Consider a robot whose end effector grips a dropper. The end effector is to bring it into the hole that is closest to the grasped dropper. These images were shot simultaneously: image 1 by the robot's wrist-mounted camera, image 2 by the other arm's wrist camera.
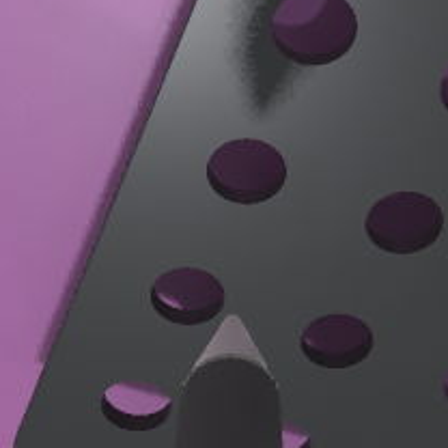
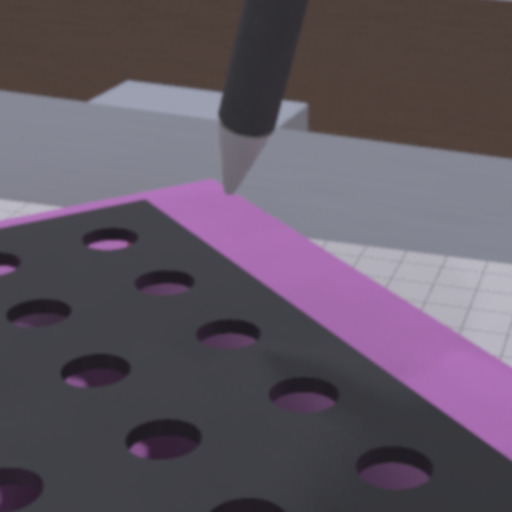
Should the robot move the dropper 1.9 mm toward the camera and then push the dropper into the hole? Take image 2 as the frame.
No. Swing the dropper's tail end 12° left and 11° away from the camera, pivoting on its tip. Then make that move, and slide it straight in.
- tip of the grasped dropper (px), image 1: (232, 322)
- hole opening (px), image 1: (246, 171)
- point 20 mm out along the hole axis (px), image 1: (244, 256)
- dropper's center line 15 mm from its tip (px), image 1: (230, 392)
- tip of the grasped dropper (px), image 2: (229, 191)
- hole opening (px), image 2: (228, 333)
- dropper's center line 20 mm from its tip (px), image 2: (249, 107)
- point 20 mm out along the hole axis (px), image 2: (228, 246)
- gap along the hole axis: 31.4 mm
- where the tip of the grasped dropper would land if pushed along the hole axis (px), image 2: (229, 329)
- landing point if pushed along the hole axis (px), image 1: (237, 177)
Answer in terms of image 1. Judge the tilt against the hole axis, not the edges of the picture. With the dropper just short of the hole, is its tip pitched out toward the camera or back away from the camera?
Back away from the camera
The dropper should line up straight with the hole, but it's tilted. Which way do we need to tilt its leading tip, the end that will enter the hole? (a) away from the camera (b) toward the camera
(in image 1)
b
